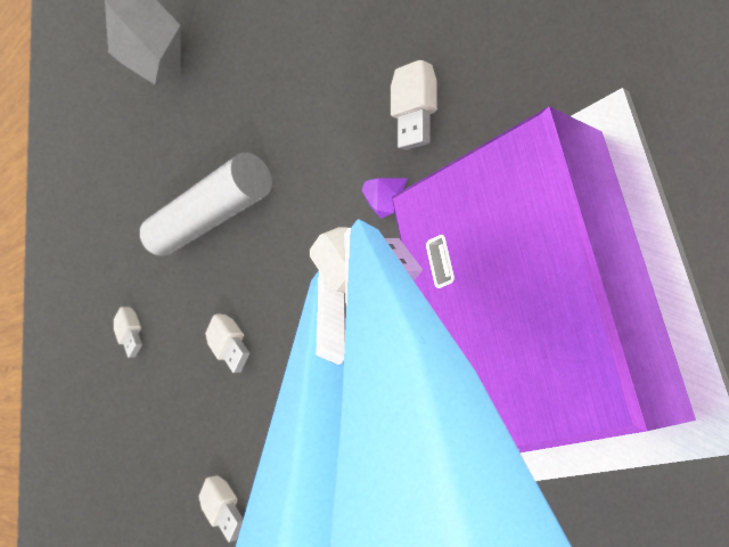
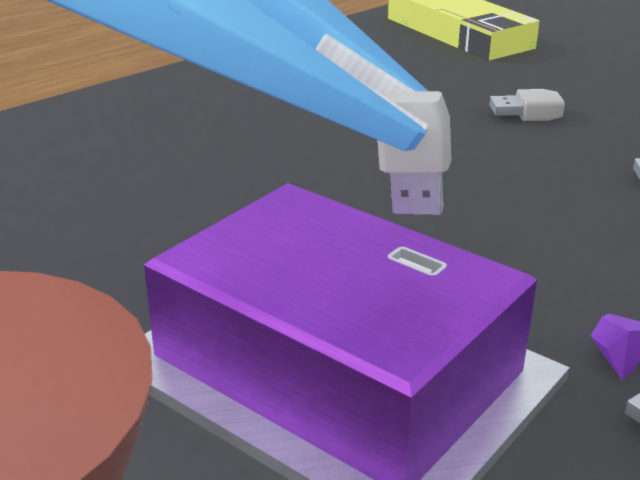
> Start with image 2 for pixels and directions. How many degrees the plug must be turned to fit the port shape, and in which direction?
24° clockwise
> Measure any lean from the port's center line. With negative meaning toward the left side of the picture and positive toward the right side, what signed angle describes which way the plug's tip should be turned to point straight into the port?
-6°
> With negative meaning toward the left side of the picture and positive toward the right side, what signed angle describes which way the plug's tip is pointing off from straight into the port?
+6°
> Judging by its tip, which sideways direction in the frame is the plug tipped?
Right
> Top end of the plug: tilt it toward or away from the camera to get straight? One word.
toward
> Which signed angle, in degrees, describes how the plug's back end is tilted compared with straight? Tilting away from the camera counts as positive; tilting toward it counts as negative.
+3°
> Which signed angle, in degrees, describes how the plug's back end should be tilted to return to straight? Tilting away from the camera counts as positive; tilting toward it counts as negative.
-3°
